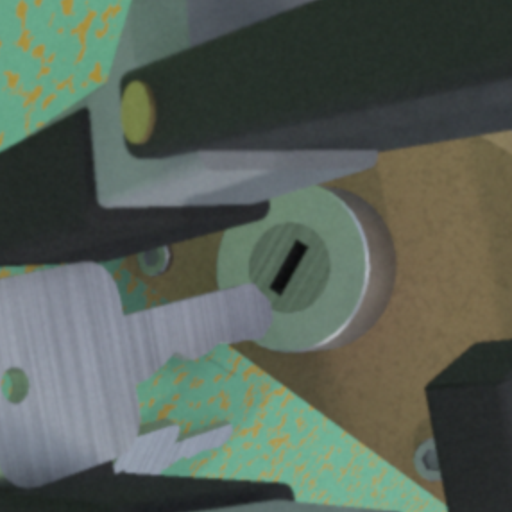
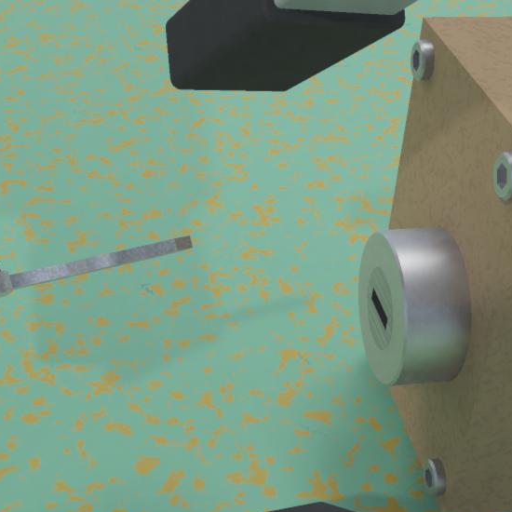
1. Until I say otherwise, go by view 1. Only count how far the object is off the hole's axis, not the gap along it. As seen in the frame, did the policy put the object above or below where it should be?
Below

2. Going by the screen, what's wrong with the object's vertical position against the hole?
It's low

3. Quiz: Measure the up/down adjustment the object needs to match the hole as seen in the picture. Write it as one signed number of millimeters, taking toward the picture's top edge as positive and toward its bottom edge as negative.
+6.4 mm

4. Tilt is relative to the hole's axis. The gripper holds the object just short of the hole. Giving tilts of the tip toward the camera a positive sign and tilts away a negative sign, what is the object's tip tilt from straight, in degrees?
+9°

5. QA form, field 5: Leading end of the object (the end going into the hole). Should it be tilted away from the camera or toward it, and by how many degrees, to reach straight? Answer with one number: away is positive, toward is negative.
9°

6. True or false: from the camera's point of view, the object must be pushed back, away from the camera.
True

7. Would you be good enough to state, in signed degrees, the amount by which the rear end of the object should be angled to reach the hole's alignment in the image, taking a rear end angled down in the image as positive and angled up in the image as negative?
-9°

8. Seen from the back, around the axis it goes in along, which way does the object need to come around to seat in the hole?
Clockwise

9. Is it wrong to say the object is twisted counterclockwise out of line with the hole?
No

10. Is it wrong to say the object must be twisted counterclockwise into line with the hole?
Yes
